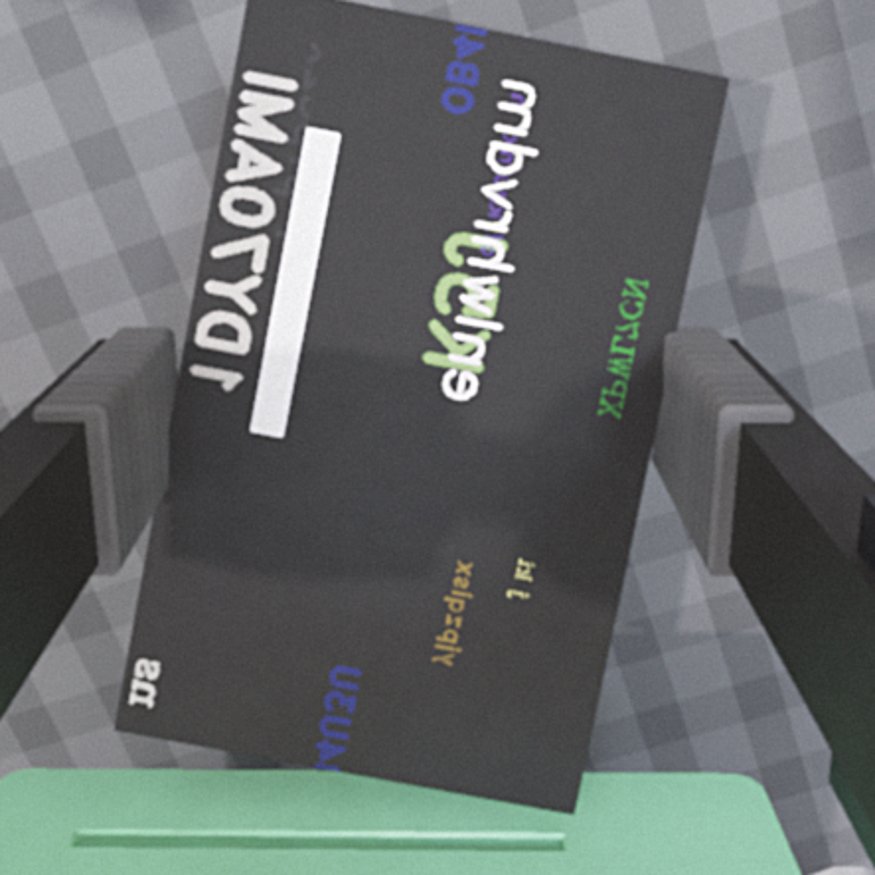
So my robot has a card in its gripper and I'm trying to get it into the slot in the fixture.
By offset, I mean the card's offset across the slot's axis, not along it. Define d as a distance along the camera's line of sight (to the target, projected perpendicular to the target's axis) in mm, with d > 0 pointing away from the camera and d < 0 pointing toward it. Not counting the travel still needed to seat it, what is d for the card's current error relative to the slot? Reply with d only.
4.3
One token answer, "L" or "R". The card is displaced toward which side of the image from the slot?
R
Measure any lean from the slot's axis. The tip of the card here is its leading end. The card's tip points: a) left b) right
a
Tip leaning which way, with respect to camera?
Toward the camera.
